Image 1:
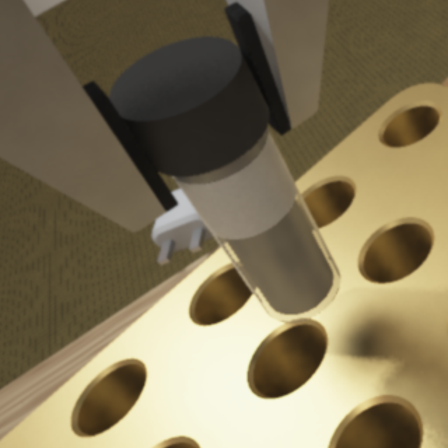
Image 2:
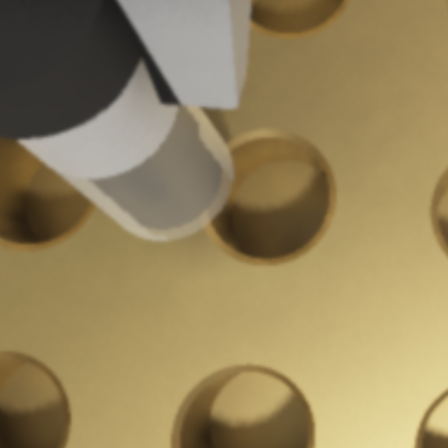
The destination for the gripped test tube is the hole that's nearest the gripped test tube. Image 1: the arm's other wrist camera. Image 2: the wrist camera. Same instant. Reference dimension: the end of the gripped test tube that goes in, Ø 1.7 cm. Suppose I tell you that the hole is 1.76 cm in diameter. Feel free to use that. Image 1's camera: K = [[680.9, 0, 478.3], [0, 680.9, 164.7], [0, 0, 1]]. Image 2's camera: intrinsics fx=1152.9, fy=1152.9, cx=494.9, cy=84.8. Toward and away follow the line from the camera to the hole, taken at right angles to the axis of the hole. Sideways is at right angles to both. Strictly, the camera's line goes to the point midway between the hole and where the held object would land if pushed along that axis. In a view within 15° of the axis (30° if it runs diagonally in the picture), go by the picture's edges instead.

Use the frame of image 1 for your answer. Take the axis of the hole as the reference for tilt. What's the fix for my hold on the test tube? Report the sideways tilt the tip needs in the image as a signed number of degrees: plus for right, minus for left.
6°
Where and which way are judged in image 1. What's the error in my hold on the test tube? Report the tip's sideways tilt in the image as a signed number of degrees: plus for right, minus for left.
-6°
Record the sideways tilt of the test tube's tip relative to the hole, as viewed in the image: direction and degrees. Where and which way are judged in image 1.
Left, 6°
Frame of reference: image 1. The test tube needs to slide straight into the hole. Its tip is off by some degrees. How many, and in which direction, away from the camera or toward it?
10 degrees, away from the camera.
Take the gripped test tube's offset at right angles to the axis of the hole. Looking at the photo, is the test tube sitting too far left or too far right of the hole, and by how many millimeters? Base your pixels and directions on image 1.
Too far right, 11 mm
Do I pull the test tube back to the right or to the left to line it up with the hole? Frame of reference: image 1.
left
